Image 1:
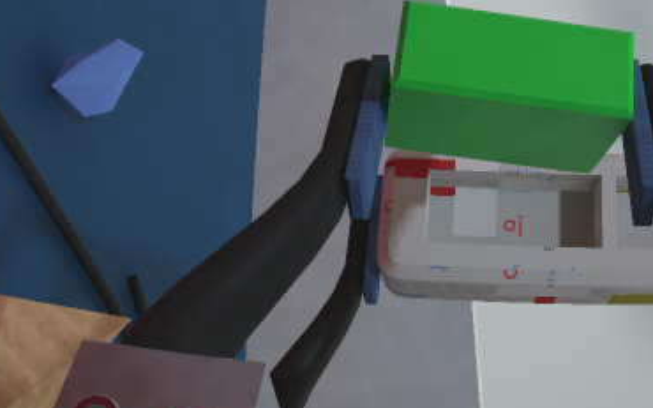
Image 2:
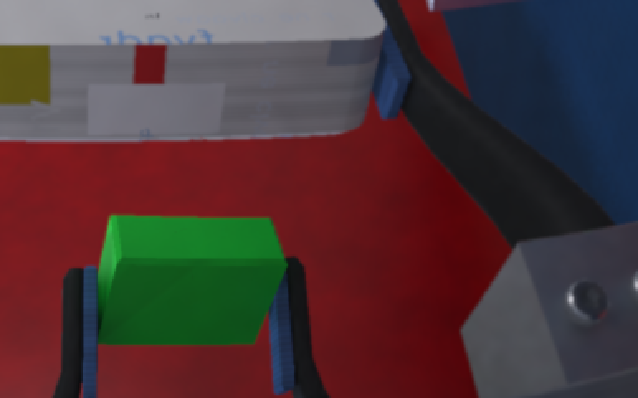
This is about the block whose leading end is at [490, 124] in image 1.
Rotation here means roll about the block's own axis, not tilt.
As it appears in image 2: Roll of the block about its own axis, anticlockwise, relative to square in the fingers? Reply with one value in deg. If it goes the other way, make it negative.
+3.5

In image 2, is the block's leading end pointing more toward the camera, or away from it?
toward

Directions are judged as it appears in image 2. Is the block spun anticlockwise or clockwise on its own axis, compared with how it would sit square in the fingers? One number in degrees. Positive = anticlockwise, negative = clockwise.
+3.5

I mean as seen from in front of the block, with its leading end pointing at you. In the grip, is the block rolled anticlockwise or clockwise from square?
anticlockwise
